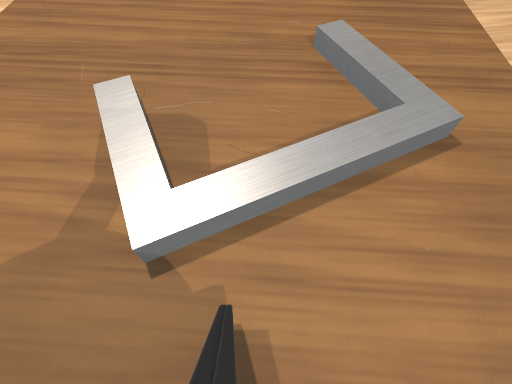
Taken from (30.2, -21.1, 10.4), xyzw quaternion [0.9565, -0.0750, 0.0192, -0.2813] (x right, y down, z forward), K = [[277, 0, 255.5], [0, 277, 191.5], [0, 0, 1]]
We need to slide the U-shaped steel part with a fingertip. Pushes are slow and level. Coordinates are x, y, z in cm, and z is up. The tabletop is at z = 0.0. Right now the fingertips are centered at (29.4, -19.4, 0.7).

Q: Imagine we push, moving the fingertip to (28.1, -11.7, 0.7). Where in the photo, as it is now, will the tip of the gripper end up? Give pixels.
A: (182, 142)

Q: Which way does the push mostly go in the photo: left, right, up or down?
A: up

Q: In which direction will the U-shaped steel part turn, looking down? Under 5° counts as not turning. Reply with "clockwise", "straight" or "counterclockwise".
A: clockwise
